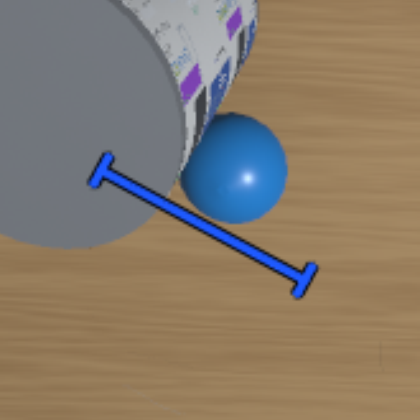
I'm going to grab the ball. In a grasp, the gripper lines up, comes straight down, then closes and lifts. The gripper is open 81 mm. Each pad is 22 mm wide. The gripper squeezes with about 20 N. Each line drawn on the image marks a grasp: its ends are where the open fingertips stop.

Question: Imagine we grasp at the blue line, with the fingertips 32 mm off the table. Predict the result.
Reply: It slips out of the fingers as they lift.
